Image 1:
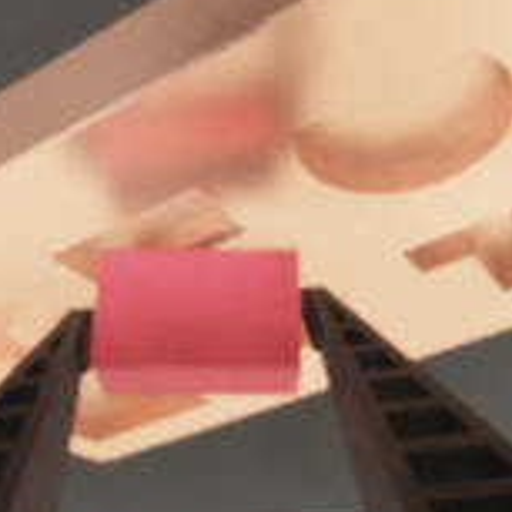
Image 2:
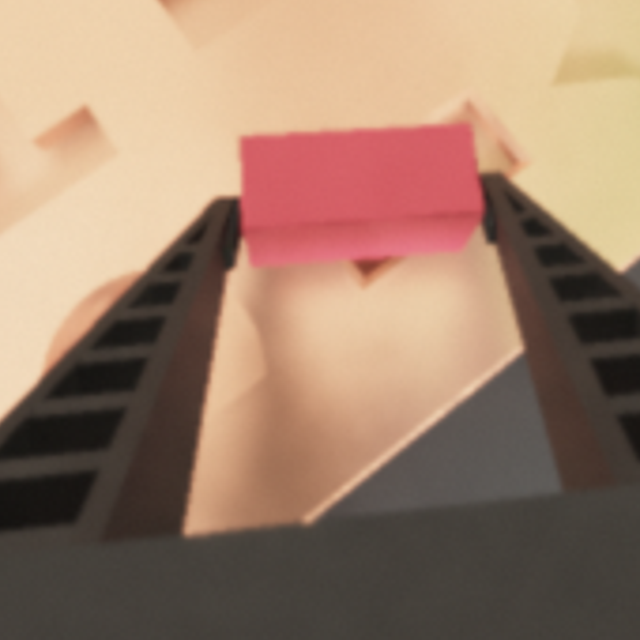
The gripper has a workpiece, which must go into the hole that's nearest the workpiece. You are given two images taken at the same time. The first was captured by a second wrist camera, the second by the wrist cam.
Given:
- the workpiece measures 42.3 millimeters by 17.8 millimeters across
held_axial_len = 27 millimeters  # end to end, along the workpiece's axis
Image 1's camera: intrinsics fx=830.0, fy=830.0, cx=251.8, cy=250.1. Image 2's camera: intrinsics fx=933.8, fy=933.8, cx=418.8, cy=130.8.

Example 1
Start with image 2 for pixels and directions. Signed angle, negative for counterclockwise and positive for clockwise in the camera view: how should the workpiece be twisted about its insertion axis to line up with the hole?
-32°
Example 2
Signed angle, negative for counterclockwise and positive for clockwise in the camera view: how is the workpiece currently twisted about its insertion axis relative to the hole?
32°
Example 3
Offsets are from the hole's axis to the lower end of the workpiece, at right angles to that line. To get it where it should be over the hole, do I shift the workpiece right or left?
right
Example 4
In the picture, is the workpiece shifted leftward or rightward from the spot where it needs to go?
It's shifted leftward.
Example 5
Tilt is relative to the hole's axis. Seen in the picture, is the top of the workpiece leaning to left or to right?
right
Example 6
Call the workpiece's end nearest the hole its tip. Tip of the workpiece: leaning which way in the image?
Left
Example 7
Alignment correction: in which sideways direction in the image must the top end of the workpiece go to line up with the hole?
Left
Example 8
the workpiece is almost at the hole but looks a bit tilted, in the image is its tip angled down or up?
its tip is angled down.
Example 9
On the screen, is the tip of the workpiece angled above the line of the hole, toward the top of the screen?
No
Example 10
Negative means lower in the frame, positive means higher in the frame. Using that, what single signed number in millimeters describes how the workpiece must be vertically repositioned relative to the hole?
+9.6 mm
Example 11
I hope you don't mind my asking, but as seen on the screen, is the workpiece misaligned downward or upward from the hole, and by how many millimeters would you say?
Downward, 9.6 mm
